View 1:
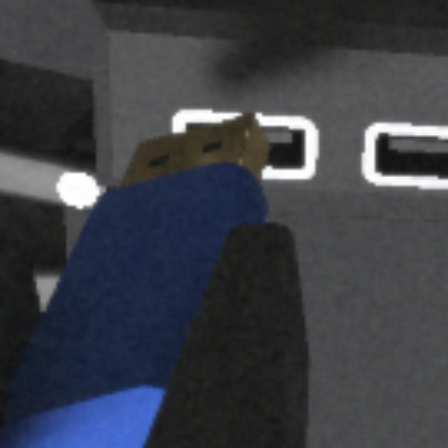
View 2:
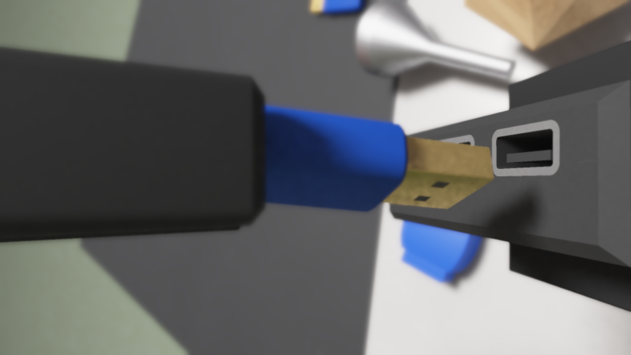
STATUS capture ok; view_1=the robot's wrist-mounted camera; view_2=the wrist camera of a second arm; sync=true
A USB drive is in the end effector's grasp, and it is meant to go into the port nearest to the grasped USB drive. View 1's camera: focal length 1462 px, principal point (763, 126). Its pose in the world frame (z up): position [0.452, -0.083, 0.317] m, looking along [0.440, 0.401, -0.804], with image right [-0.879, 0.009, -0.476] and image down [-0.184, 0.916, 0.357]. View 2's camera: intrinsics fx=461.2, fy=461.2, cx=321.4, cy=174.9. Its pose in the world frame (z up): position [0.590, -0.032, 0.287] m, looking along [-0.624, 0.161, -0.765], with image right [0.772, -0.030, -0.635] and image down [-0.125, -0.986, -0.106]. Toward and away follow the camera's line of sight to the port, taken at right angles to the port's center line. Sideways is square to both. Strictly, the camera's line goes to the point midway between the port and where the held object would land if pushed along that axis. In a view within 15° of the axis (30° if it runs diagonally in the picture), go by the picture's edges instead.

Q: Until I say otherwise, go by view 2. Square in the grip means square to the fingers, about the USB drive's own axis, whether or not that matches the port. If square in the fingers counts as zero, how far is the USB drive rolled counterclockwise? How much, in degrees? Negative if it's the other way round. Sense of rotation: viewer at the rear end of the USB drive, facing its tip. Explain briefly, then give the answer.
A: Across its tip, its midline runs from (466, 165) to (469, 196)
Square in the fingers, that would run from (468, 164) to (467, 196)
So it's rolled about 14° counterclockwise
Answer: +14
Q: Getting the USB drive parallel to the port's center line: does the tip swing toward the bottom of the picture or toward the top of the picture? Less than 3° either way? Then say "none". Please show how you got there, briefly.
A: Tip at (468, 180)
20 mm back along its center line: (325, 164)
If it were straight, that would be at (325, 179)
The difference has a component of 15.0 px toward the top of the picture
At about 7.92 px/mm, that's 15.0 / 7.92 = 1.9 mm
Its rear end leans asin(1.9 / 20) = 5° that way, so its tip points toward the bottom of the picture
Answer: Up
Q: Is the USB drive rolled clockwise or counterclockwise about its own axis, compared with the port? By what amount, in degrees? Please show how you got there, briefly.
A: Across its tip, its midline runs from (466, 165) to (469, 196)
Matched to the port, that would run from (469, 164) to (466, 196)
So it's rolled about 21° counterclockwise
Answer: Counterclockwise, 21°
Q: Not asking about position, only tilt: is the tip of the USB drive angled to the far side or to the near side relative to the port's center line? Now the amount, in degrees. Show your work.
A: Tip at (468, 180)
20 mm back along its center line: (325, 164)
If it were straight, that would be at (325, 179)
The difference has a component of 0.6 px to the far side
At about 1.91 px/mm, that's 0.6 / 1.91 = 0.3 mm
Its rear end leans asin(0.3 / 20) = 1° that way, so its tip points to the near side
Answer: Near side, 1°
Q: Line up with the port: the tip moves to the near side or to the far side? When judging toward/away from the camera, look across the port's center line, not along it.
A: Far side
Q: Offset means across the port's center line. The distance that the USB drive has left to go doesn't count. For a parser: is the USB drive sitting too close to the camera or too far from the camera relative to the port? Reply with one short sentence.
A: It is too close to the camera.
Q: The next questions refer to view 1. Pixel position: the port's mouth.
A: (244, 145)
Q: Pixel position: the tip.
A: (205, 144)
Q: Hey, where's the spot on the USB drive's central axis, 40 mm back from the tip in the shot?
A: (112, 400)
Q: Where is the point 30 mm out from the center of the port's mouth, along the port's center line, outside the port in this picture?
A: (188, 281)
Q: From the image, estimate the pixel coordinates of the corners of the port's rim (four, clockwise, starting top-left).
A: (183, 119), (305, 127), (304, 170), (183, 162)
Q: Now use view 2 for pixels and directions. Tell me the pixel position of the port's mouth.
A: (522, 150)
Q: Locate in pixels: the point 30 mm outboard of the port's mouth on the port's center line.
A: (322, 145)
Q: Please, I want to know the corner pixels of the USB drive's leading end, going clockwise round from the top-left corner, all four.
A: (445, 181), (491, 146), (495, 179), (448, 209)
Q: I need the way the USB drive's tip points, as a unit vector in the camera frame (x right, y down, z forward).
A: [0.97, 0.10, 0.22]
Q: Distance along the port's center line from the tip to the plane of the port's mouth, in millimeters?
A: 10.1 mm
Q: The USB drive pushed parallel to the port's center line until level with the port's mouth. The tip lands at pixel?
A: (532, 180)
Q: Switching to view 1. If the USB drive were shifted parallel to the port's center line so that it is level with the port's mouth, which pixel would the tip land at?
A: (223, 106)
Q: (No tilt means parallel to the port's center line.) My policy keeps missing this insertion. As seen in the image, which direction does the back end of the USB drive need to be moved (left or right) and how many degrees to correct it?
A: Left, 3 degrees
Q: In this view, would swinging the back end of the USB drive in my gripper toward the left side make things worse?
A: No
